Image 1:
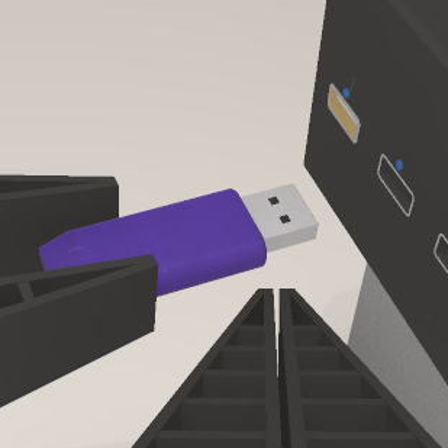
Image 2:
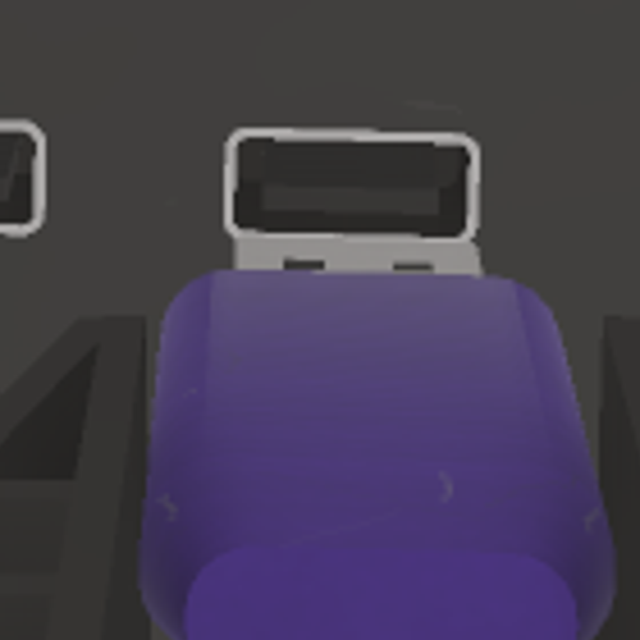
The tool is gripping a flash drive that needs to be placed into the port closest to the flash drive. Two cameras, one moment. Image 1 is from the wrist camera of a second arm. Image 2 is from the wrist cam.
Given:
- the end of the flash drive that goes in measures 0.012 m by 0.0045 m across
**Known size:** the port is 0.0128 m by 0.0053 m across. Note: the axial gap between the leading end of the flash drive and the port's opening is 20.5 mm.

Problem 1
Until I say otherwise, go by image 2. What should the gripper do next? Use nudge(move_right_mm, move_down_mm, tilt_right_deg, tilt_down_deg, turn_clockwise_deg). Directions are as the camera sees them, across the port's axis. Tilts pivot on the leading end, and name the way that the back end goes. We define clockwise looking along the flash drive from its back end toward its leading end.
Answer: nudge(0.2, 0.1, 0, 0, 0)
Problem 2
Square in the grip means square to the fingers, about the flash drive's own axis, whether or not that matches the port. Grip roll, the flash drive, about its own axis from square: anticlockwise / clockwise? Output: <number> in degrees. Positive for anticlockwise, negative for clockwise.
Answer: -2
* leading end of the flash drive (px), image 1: [304, 210]
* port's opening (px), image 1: [395, 185]
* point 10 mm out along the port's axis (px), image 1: [351, 196]
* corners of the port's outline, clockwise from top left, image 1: [382, 155], [413, 196], [408, 215], [378, 174]
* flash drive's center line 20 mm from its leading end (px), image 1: [210, 236]
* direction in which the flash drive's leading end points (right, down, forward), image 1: [0.92, -0.28, 0.26]
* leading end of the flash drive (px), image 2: [354, 281]
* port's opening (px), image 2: [351, 187]
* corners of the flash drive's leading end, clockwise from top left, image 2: [235, 234], [477, 241], [473, 329], [233, 322]
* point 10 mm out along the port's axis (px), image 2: [354, 232]
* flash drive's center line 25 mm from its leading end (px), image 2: [365, 423]
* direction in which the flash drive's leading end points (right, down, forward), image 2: [0.02, -0.30, 0.95]
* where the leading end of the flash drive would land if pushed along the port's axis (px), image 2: [348, 185]
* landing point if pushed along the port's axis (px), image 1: [395, 185]
